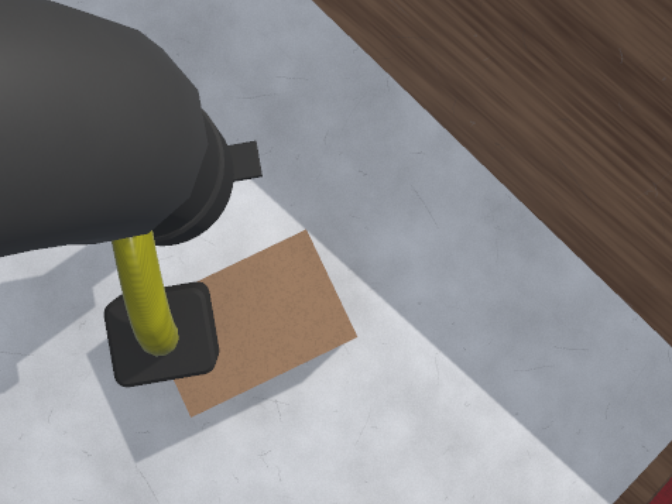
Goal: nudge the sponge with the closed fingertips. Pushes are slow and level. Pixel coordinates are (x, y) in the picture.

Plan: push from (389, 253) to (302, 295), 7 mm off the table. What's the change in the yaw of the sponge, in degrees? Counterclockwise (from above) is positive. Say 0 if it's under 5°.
0
